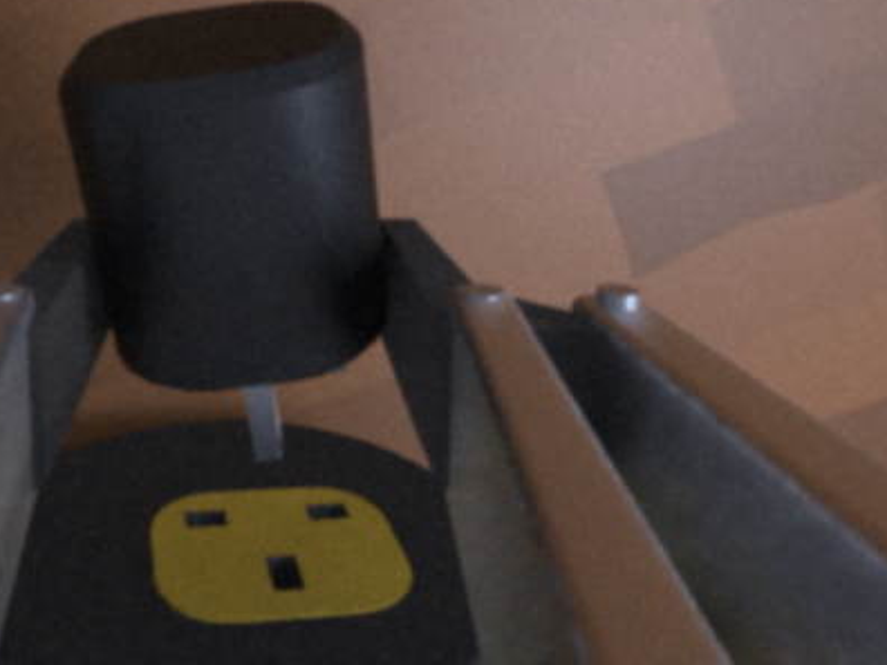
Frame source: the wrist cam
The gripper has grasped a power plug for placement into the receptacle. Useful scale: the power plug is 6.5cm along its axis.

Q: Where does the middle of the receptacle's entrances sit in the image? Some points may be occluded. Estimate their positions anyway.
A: [276, 545]
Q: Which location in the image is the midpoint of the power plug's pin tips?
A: [267, 412]
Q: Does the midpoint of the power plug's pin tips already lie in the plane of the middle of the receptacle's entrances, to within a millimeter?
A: No
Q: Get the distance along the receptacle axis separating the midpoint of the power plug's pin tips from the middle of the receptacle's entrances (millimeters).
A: 24.3 mm
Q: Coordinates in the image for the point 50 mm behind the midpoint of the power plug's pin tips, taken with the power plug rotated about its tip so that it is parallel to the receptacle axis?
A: [276, 110]
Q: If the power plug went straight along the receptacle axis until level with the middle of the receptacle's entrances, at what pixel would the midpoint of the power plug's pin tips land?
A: [263, 549]
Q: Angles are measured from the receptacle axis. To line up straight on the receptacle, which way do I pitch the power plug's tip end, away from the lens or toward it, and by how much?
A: Toward the lens, 15°
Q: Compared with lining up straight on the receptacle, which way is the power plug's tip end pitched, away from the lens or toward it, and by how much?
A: Away from the lens, 15°
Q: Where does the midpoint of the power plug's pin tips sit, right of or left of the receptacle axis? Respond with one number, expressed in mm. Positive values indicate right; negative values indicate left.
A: -2.2
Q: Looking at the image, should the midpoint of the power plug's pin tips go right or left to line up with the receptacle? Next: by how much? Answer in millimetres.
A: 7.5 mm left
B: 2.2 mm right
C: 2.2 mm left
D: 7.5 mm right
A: B
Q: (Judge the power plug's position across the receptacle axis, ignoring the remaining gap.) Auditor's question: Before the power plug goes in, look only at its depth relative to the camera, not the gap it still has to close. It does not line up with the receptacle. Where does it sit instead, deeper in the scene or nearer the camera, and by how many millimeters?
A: Nearer the camera, 1.3 mm
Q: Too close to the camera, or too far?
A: Too close.
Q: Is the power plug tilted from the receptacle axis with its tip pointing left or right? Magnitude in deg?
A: Right, 9°
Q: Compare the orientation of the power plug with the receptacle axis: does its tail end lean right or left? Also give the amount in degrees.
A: Left, 9°
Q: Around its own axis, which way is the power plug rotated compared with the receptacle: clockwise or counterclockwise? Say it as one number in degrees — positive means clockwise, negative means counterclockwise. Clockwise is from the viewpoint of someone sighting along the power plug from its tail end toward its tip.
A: 9
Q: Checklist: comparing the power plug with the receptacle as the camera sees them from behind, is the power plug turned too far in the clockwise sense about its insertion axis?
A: Yes
